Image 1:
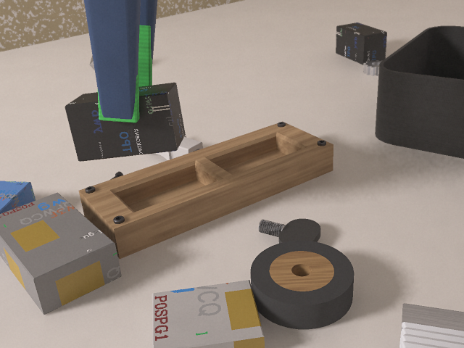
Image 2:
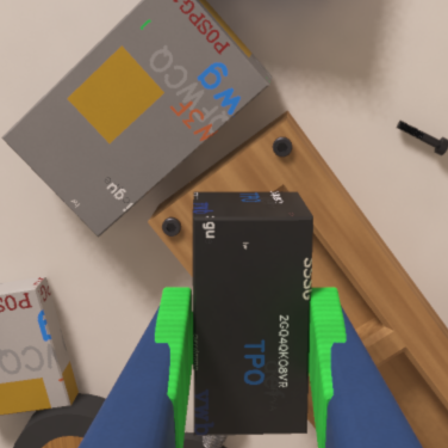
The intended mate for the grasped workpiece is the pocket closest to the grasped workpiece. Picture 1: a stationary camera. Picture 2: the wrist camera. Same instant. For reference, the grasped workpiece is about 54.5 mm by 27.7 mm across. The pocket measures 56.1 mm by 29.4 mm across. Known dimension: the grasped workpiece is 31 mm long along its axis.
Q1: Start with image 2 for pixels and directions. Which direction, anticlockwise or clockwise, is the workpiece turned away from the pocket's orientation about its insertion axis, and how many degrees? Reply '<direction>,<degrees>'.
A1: clockwise,38
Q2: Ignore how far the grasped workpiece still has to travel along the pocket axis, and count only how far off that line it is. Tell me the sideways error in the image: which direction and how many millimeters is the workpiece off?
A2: Left, 15.3 mm
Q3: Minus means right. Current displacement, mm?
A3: 15.3 mm
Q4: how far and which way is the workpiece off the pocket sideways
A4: 15.3 mm left
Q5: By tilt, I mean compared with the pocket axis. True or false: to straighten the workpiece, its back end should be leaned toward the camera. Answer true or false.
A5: false
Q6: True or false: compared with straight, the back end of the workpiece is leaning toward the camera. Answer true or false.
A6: true
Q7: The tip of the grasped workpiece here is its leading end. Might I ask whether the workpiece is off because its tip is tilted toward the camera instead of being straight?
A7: No
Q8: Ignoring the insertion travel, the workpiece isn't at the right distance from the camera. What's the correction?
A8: Move it farther from the camera.
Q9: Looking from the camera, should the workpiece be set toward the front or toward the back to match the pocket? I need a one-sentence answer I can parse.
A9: It should be set toward the back.
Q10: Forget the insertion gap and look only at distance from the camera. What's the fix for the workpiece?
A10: Move it away from the camera.
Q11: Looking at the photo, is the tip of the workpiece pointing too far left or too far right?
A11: It's pointing too far left.
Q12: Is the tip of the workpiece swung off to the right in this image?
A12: No.
